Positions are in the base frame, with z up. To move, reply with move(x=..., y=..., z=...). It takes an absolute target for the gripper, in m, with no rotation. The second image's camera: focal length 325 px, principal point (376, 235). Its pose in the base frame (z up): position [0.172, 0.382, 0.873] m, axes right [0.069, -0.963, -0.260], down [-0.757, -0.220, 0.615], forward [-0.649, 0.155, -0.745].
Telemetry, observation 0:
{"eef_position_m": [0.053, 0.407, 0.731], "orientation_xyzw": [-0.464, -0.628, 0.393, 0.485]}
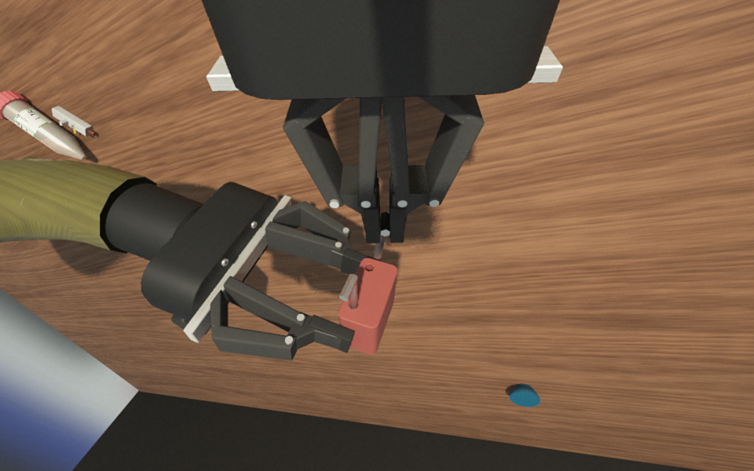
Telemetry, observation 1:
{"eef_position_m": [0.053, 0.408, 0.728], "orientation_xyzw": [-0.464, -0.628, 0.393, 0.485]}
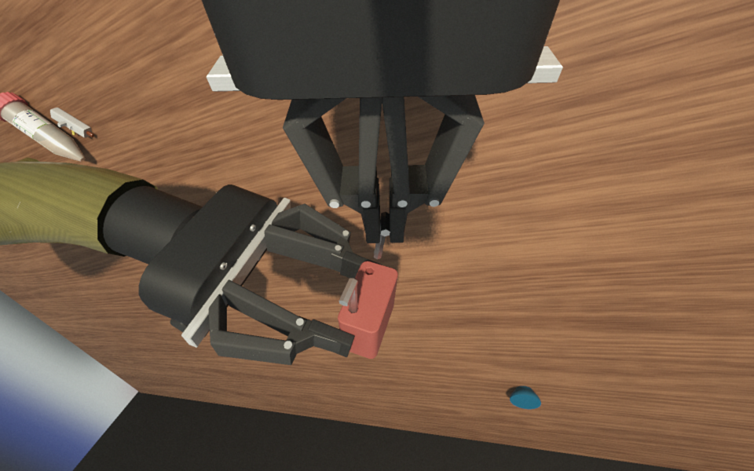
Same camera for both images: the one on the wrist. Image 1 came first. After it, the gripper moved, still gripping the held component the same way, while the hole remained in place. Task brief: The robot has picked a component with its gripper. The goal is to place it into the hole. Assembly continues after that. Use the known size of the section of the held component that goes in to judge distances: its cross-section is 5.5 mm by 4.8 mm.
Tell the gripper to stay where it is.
move(x=0.053, y=0.408, z=0.728)

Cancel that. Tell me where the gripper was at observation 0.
[0.053, 0.407, 0.731]

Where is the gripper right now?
[0.053, 0.408, 0.728]
